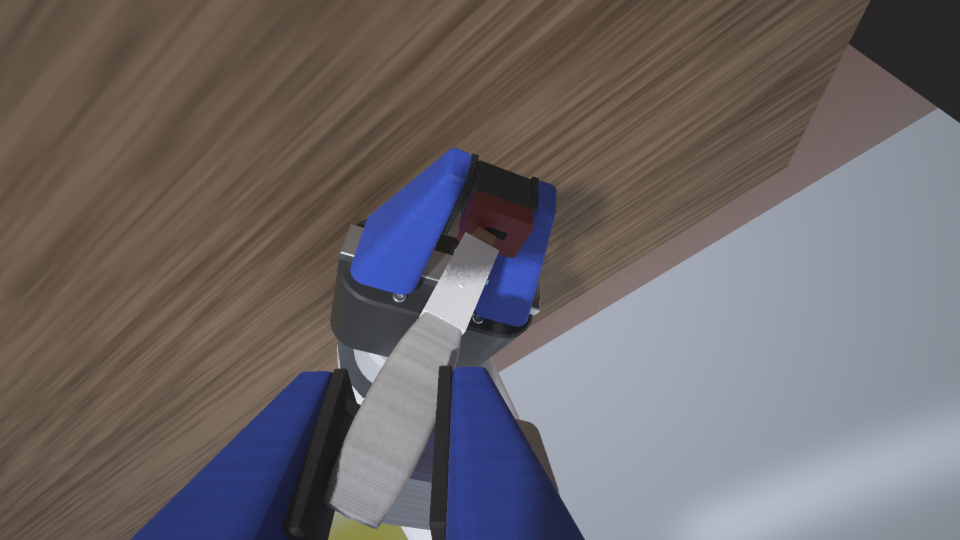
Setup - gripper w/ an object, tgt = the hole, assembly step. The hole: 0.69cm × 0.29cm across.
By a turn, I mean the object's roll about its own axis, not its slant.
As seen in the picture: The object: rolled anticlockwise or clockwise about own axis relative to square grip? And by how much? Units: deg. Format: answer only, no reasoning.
24° clockwise

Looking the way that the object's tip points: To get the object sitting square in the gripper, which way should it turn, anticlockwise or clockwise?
anticlockwise

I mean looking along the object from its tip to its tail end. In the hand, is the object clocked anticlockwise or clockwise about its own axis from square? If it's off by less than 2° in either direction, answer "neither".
anticlockwise

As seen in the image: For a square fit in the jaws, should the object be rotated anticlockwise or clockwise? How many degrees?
24° anticlockwise
